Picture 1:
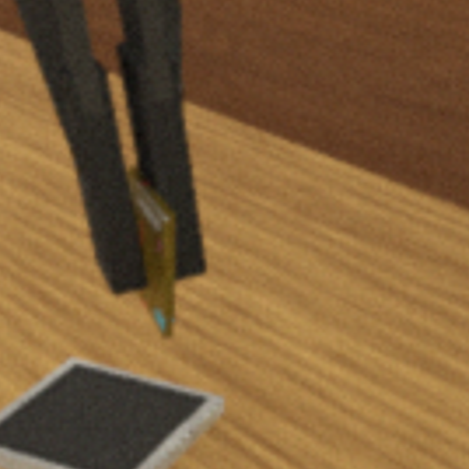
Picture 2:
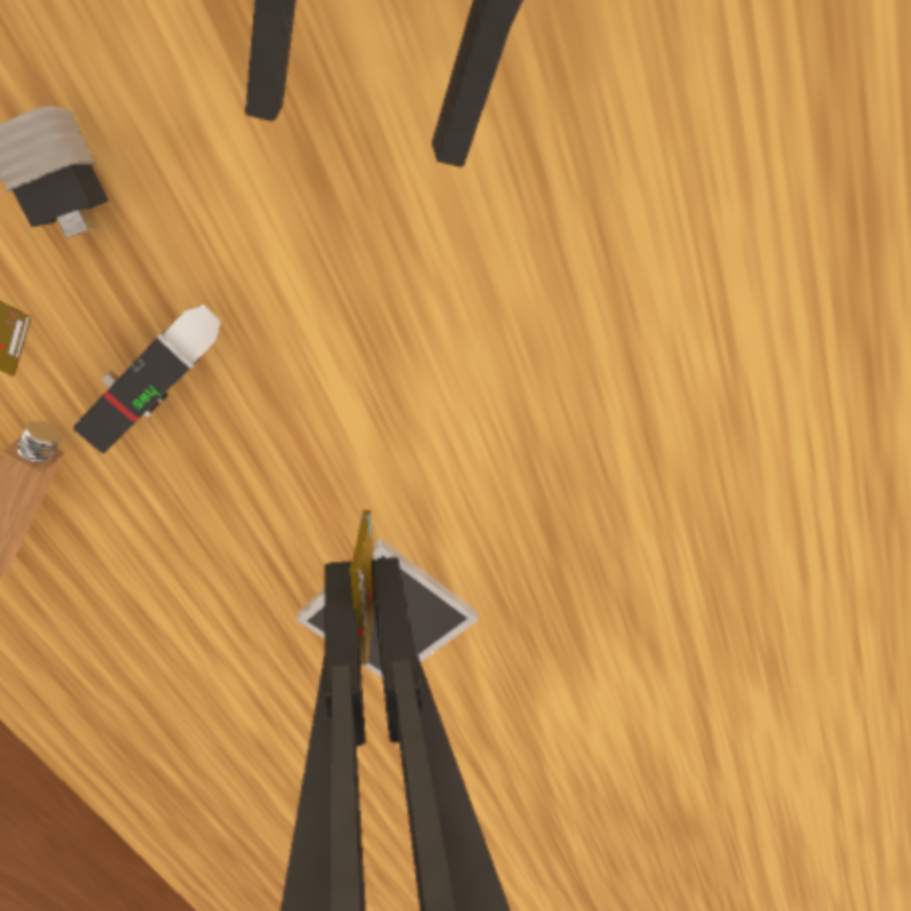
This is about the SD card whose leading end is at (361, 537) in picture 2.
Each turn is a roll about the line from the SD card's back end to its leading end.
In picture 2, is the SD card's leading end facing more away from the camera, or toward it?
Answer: Toward

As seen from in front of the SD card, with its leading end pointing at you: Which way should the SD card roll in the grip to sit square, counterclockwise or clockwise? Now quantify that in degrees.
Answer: Counterclockwise, 11°
